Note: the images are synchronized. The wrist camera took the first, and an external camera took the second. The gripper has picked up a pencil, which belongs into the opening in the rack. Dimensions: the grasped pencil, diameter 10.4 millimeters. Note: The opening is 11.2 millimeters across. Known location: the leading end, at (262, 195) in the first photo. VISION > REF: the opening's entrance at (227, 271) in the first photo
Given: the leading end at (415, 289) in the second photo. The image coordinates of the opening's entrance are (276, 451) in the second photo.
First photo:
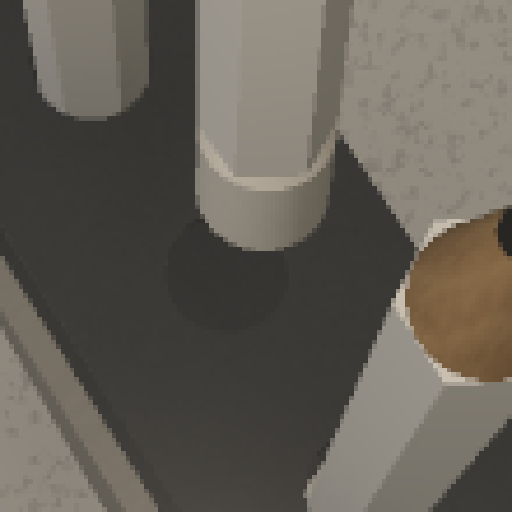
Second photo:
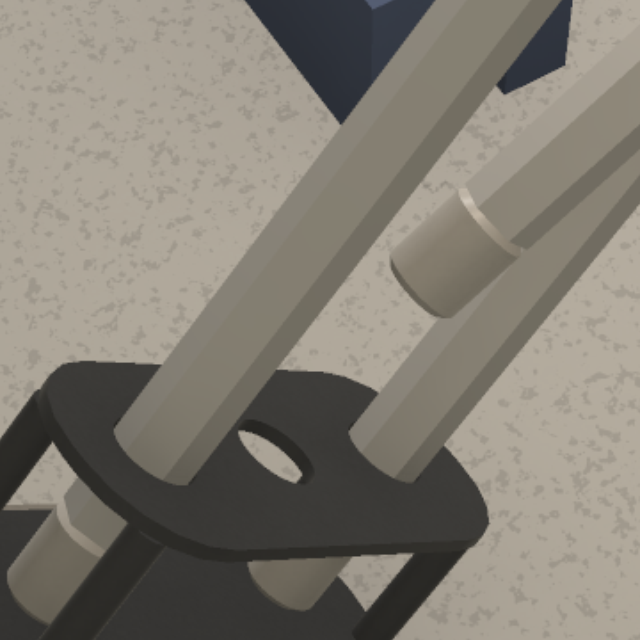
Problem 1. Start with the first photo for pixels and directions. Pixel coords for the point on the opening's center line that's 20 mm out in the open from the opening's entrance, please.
(232, 218)
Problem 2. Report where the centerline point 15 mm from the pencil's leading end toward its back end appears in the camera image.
(268, 107)
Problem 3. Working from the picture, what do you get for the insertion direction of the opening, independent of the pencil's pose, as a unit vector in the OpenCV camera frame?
[-0.04, 0.27, 0.96]
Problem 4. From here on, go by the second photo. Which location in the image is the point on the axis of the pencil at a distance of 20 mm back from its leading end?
(543, 174)
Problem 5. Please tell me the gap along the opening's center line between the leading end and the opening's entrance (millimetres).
27.7
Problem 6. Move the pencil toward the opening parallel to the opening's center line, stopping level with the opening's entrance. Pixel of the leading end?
(279, 462)
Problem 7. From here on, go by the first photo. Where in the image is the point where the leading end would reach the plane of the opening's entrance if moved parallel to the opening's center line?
(251, 272)
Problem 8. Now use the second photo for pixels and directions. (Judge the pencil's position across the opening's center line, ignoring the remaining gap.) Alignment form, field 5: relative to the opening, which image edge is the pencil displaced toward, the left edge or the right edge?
Right edge
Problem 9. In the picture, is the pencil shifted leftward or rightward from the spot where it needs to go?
It's shifted rightward.
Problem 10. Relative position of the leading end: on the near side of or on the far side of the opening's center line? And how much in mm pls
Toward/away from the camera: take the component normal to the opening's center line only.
1.9 mm to the near side
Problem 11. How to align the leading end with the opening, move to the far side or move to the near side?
Far side
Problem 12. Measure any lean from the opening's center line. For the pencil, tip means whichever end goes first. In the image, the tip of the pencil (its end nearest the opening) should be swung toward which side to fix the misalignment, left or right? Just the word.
right
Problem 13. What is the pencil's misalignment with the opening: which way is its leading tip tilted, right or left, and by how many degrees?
Left, 9.5 degrees
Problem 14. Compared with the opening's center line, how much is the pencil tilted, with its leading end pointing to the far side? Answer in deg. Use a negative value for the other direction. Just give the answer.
-5.8
